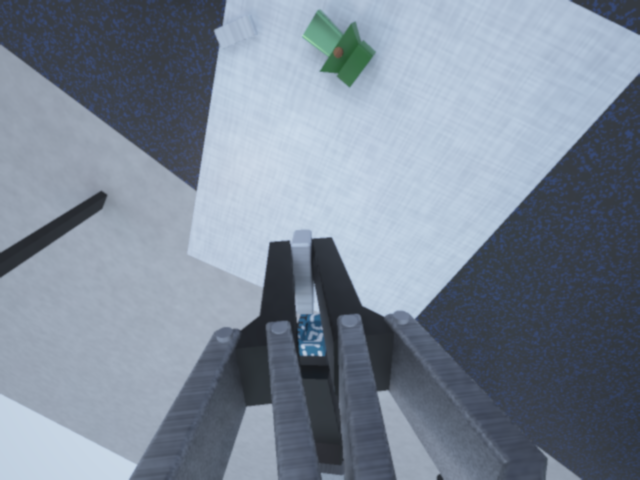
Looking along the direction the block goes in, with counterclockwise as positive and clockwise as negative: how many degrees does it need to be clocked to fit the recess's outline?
-10°
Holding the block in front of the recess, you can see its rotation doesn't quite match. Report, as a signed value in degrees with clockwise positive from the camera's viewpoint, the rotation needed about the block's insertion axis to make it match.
+10 degrees
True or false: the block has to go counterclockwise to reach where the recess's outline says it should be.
False.
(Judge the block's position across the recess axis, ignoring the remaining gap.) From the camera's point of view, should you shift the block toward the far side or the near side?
The far side
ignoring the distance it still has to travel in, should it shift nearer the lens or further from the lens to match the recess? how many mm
further from the lens, 18.5 mm
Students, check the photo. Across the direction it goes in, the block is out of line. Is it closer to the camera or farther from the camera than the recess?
Closer
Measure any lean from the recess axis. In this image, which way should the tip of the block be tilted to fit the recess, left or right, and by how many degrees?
Right, 8 degrees
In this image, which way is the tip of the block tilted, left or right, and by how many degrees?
Left, 8 degrees
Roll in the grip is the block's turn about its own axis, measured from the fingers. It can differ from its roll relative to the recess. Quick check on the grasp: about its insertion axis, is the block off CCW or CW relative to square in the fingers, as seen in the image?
CW
